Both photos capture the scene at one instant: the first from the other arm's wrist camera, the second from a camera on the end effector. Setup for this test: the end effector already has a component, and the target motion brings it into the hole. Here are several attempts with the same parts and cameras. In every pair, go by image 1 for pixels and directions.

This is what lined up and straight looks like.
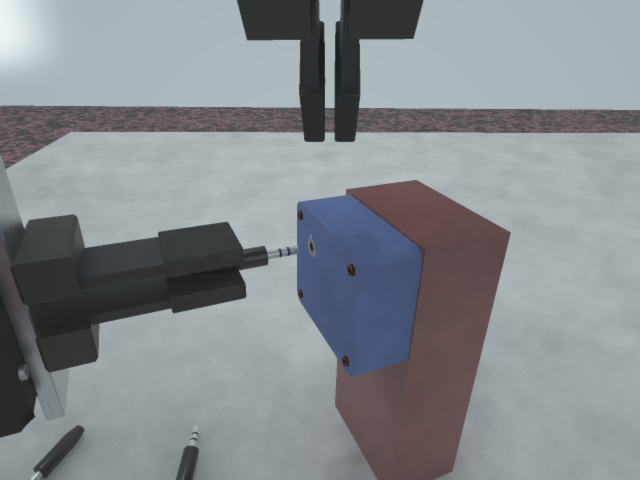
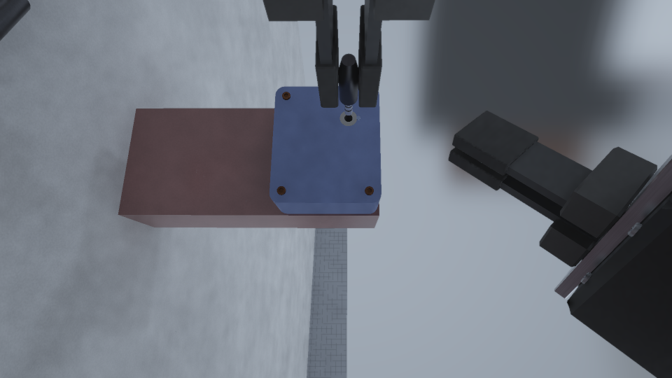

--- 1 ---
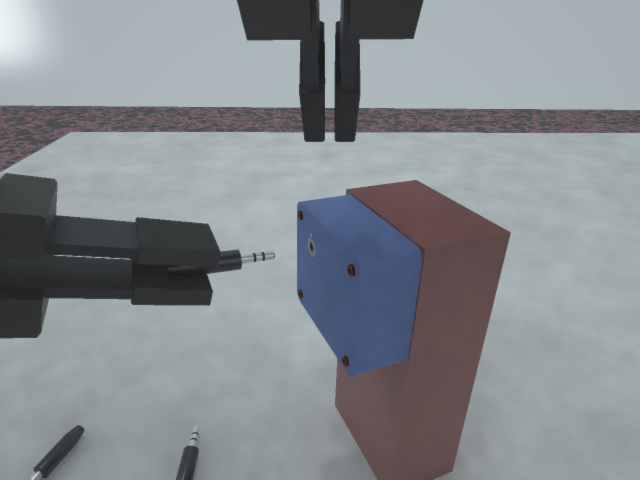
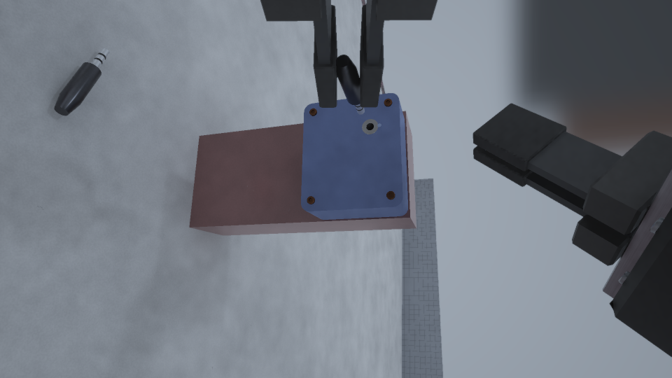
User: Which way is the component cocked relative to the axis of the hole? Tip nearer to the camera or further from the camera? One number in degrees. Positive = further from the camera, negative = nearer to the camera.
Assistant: 2
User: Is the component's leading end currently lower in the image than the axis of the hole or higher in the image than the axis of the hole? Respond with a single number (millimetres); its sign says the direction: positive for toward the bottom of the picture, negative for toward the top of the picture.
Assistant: 0.4
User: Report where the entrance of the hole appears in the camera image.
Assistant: (311, 247)

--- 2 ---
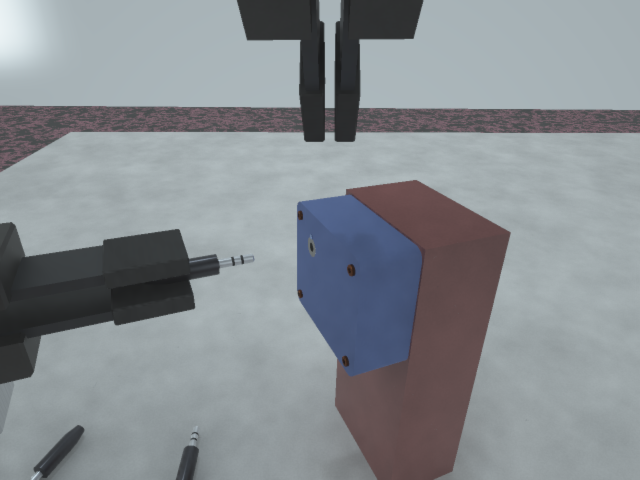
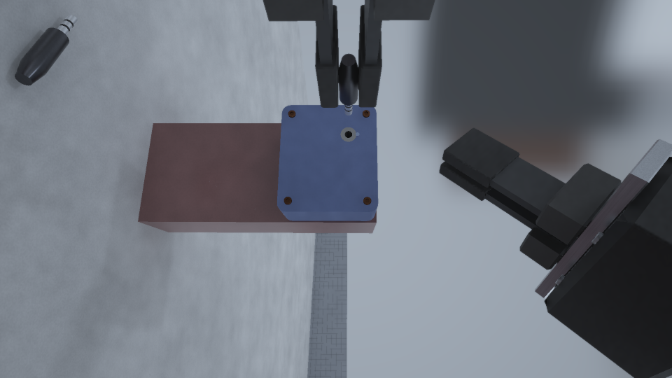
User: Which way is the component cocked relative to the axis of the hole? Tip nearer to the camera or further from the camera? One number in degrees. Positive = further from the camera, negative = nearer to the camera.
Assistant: 0
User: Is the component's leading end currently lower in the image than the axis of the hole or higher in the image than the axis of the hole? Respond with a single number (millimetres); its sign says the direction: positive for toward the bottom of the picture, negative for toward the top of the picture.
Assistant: 0.0
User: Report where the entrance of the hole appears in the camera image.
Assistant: (311, 247)

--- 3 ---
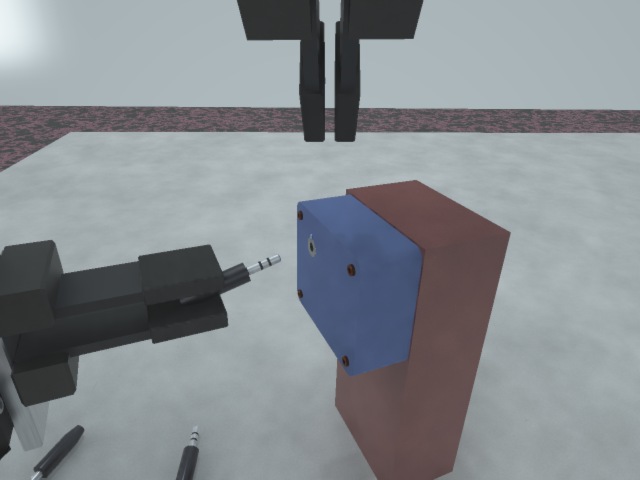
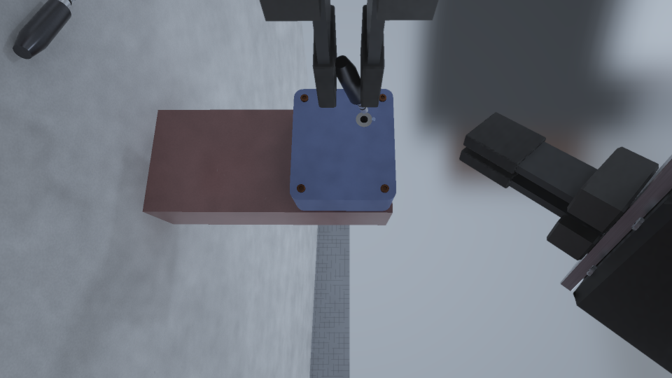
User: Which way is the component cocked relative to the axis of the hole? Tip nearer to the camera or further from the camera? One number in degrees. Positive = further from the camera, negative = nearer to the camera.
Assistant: -6
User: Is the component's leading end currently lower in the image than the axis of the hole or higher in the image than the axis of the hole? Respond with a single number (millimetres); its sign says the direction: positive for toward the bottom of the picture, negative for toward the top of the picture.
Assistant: 1.7
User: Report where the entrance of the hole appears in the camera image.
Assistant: (311, 247)
